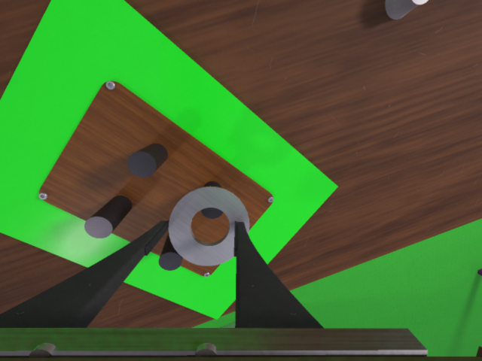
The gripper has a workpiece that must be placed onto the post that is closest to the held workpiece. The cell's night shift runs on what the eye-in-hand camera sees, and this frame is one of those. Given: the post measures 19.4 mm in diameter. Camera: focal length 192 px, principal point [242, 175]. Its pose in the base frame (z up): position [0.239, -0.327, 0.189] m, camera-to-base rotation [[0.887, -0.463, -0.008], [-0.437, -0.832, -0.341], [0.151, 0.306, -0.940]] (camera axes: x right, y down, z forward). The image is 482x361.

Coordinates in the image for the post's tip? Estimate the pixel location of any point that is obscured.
[212, 208]
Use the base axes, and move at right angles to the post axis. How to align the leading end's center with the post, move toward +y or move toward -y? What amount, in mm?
-y, 0.1 mm
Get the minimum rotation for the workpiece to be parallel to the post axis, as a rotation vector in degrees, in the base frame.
[14, -7, 0]
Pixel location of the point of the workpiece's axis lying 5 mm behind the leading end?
[210, 226]
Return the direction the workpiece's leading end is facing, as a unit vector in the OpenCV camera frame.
[-0.14, -0.04, 0.99]
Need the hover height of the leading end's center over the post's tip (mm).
22.6 mm
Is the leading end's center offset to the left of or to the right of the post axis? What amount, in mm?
Left, 1.8 mm
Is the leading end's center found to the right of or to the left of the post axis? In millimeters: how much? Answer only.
Left, 1.8 mm
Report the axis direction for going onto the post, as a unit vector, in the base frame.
[0.00, 0.00, -1.00]
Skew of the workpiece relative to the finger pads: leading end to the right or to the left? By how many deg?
Hard to tell from this view: probably between 26.0° left and 3.0° right. I'd look again from closer, or from another side.
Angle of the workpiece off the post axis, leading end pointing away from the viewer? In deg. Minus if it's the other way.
15.5
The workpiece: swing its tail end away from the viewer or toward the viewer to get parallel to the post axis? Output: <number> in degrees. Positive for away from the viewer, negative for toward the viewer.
15.5
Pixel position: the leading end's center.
[210, 224]
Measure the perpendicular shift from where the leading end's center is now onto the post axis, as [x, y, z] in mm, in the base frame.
[2.0, -0.1, 0.0]
